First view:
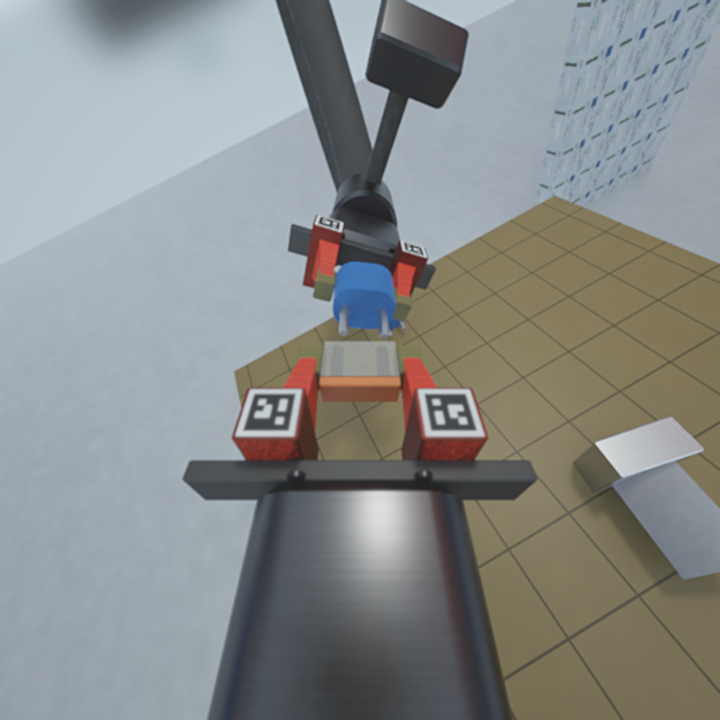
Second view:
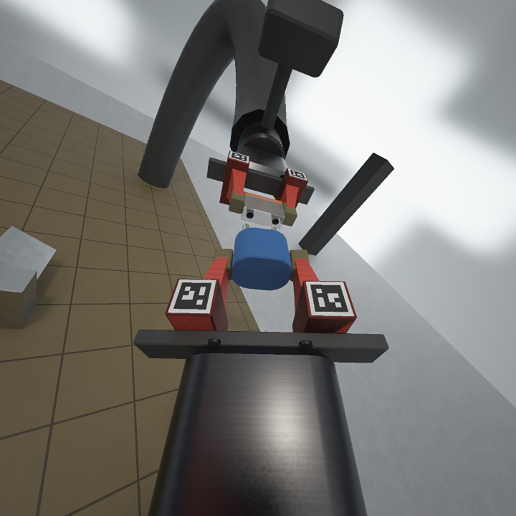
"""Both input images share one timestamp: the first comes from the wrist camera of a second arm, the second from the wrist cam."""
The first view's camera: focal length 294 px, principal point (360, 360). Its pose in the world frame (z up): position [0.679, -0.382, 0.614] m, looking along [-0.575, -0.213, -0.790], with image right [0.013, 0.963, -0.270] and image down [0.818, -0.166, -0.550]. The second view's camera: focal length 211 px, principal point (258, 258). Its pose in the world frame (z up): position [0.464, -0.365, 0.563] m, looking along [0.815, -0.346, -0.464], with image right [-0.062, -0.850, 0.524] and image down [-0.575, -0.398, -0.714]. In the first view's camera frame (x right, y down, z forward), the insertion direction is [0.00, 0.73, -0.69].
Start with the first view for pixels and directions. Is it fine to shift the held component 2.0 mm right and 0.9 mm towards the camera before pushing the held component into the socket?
Not yet. That move goes the wrong way. Turn the held component 7° clockwise, as seen from its back end. Move the held component 2.0 mm left and 0.9 mm towards the camera. Then guide it straight in.
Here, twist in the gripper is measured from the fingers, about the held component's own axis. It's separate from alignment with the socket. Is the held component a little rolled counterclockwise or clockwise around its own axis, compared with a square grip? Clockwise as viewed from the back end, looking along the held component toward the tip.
Clockwise
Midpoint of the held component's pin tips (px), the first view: (364, 334)
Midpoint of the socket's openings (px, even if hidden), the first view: (359, 349)
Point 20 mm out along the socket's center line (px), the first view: (359, 320)
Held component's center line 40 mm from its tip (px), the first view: (363, 286)
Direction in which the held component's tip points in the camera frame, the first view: [0.00, 0.73, -0.69]
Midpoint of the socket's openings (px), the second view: (262, 218)
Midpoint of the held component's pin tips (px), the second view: (260, 227)
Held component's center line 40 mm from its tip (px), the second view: (261, 270)
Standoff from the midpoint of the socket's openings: 10.5 mm
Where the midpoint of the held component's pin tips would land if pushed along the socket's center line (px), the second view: (259, 219)
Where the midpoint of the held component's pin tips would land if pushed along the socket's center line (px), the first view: (364, 351)
